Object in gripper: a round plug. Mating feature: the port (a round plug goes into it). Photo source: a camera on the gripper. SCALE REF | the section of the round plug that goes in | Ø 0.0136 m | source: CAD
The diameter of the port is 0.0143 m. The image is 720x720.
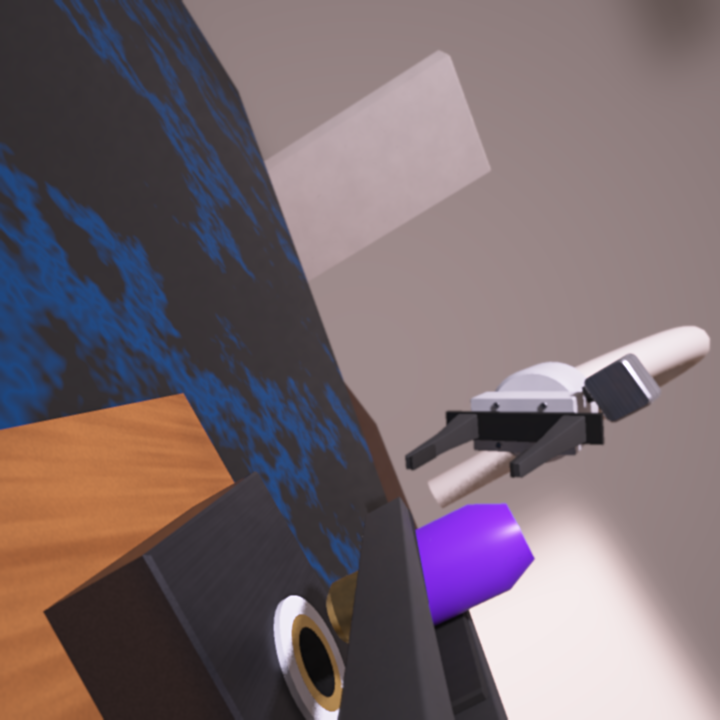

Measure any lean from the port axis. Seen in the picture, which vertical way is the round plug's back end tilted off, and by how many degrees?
Down, 2.0°
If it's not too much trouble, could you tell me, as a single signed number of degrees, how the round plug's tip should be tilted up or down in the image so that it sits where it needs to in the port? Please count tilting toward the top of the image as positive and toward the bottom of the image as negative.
-2.0°
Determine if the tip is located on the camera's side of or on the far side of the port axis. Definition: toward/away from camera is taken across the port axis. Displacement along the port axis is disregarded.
Camera's side
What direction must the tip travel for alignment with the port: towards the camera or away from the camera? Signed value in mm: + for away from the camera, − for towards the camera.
2.2
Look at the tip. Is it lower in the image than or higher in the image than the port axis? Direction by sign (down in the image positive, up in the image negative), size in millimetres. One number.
-5.5
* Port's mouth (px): x=317, y=661
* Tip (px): x=337, y=618
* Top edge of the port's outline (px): x=303, y=627
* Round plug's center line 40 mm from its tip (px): x=513, y=534
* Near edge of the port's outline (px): x=304, y=668
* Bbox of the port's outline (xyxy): [298, 627, 334, 697]
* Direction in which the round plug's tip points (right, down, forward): [-0.88, 0.46, 0.10]
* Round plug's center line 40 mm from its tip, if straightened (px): x=509, y=527
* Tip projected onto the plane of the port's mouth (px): x=302, y=636
